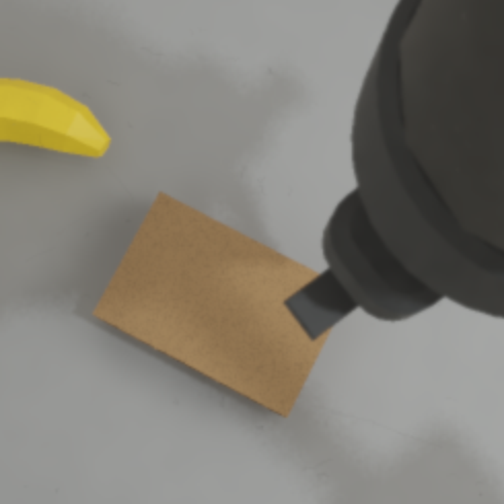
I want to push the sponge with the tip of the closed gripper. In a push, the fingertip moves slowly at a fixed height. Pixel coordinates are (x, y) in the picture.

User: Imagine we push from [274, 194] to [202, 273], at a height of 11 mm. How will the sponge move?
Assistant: It slides, and turns counterclockwise by about 25° (seen from above).
